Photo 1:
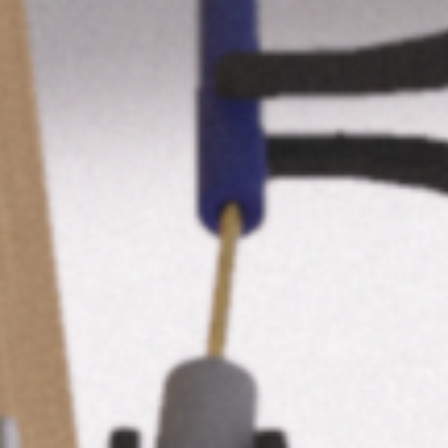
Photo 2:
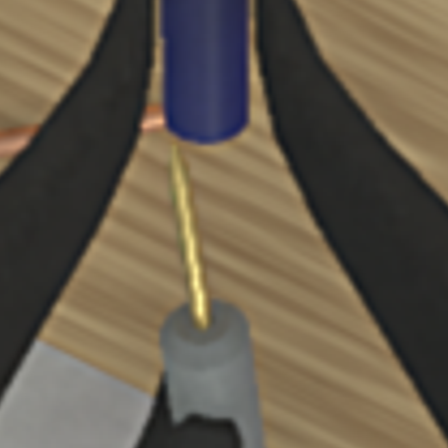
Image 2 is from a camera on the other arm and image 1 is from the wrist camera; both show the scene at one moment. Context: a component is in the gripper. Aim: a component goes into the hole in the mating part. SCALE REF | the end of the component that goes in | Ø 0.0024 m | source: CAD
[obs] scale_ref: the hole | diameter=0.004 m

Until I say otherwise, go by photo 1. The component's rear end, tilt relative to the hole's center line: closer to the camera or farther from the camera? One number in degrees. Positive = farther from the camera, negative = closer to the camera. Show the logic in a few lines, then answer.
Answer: If it were straight, the component would be seen about 35° from end-on
It's seen about 40° from end-on
Its rear end leans 40 - 35 = 5° farther from the camera, so its leading end points closer to the camera
So: 5
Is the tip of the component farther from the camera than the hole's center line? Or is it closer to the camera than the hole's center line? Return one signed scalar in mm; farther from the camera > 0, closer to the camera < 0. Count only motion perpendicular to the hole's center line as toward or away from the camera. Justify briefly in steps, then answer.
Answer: Photo 1: leading end at (233, 203), hole at (231, 212)
Photo 2: leading end at (173, 142), hole at (206, 119)
Let g be the gap along the axis, d the offset away from photo 1's camera, and s the offset to the right in photo 1
s ≈ 0.2 mm
In photo 1 it looks -1.1 mm out along the axis: 0.58 g + 0.82 d = -1.1
In photo 2 it looks 2.4 mm out along the axis: 0.78 g + 0.02 d + 0.62 s = 2.4
Solving: g = 3.0 mm, d = -3.5 mm
So: -3.5
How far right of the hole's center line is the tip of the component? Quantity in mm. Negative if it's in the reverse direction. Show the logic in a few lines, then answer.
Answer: Leading end at (233, 203), hole at (231, 212)
Gap along the axis ≈ 3.0 mm
Pushed straight in, it lands at (232, 189)
Its miss has a component of 1.6 px right
Scale that way ≈ 8.11 px/mm
Offset = 1.6 / 8.11 = 0.2 mm
So: 0.2
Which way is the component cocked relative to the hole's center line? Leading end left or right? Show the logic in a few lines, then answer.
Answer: Leading end at (233, 203)
30 mm back along its center line: (211, 384)
If it were straight, that would be at (236, 365)
The difference has a component of 25.0 px left
At about 9.3 px/mm, that's 25.0 / 9.3 = 2.7 mm
Its rear end leans asin(2.7 / 30) = 5° that way, so its leading end points right
So: Right
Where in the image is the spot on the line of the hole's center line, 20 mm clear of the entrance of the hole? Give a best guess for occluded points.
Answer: (233, 314)
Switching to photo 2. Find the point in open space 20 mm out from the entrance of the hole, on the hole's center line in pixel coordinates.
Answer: (208, 261)
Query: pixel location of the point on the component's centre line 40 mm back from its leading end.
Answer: (212, 383)
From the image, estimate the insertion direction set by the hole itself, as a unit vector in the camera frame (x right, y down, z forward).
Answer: [-0.01, -0.87, -0.49]
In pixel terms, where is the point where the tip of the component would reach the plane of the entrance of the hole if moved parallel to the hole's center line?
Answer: (173, 120)
